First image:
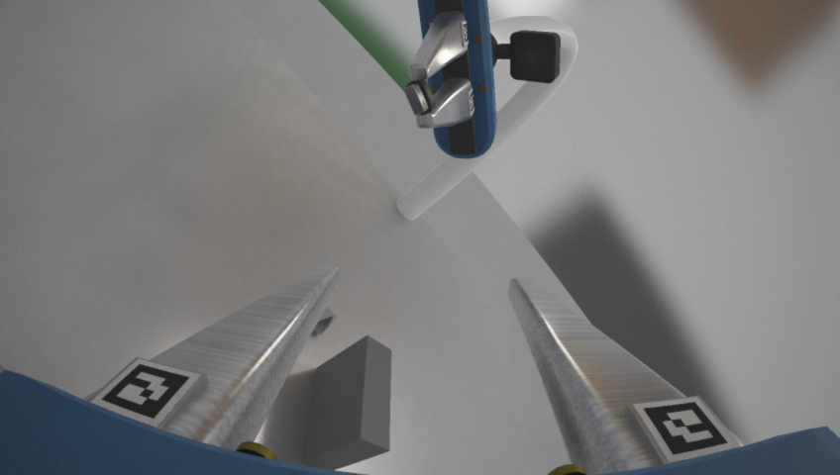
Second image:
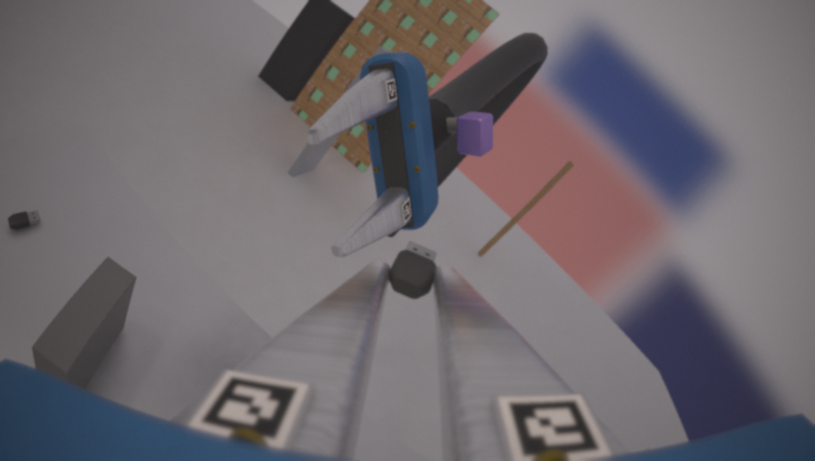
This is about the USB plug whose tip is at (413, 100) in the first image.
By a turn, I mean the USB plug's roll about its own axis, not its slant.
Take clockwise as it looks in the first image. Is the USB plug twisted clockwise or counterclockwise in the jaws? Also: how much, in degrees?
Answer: 18° counterclockwise
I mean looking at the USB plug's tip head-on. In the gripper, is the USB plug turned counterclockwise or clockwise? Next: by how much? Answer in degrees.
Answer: 18° counterclockwise
